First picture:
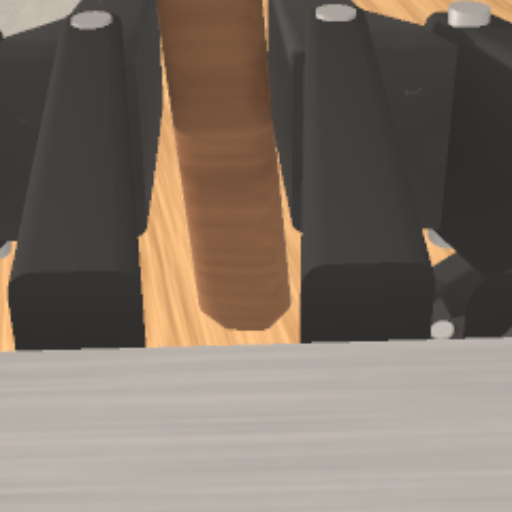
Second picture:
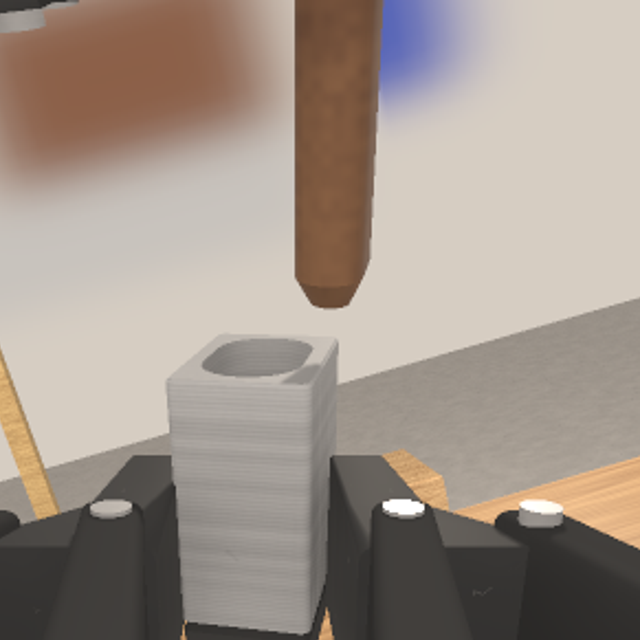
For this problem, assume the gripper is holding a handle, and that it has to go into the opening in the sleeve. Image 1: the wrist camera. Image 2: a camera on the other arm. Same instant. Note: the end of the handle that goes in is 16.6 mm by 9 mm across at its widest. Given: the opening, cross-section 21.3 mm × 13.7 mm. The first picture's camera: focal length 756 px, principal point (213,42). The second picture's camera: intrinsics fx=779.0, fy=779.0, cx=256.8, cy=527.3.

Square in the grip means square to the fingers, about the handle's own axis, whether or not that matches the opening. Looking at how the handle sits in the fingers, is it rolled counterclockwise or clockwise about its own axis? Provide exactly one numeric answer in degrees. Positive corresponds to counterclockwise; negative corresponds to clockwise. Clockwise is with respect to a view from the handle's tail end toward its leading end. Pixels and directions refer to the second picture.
-12
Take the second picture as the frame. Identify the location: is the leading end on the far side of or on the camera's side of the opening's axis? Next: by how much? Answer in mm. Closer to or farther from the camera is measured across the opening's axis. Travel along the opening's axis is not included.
Far side, 5.2 mm
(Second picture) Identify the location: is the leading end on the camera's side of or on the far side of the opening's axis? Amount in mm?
Far side, 5.2 mm
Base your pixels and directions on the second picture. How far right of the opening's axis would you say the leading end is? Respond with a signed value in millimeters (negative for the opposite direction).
10.2
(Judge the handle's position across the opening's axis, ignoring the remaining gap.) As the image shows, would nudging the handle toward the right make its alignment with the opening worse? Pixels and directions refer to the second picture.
Yes
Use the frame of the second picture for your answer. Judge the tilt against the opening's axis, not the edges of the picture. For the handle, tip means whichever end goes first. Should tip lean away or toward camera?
toward
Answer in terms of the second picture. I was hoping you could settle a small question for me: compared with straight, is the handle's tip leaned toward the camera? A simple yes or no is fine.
No
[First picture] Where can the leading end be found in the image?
(246,320)
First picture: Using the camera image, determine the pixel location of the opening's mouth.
(288,387)
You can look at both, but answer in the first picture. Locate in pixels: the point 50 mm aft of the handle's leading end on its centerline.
(215,59)
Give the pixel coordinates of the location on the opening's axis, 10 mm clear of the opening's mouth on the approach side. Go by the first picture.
(274,340)
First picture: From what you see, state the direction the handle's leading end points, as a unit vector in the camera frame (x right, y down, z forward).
[0.11, 0.94, 0.32]
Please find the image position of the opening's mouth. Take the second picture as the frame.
(258,355)
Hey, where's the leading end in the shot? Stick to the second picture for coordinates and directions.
(332,296)
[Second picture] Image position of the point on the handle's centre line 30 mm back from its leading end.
(339,42)
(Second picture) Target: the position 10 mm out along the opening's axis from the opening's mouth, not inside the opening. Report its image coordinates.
(257,280)
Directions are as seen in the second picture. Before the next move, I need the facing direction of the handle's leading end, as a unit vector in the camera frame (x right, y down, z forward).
[0.03, 0.82, 0.57]
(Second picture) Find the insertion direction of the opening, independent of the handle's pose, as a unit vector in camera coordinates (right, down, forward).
[0.02, 0.89, 0.45]
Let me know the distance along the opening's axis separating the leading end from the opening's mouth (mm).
6.9 mm
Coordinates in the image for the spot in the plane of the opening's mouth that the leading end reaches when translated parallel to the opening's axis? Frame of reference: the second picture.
(331,346)
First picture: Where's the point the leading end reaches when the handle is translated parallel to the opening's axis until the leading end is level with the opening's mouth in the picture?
(256,350)
